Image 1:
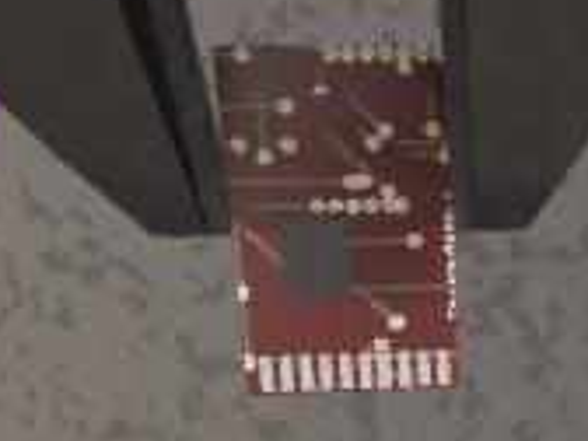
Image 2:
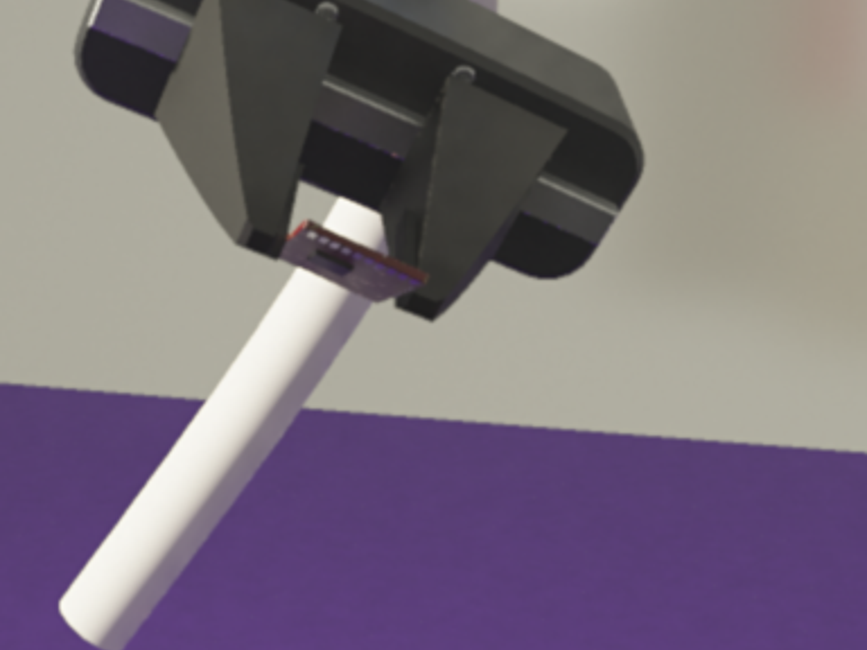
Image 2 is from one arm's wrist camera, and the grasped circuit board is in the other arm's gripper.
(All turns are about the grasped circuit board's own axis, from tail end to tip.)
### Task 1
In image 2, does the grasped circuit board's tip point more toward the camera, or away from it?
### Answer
toward
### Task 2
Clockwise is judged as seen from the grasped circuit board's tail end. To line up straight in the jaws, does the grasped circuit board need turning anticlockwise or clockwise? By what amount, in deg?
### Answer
2.8 degrees clockwise
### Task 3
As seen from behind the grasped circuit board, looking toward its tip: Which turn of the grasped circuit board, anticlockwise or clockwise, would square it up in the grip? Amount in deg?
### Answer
2.8 degrees clockwise
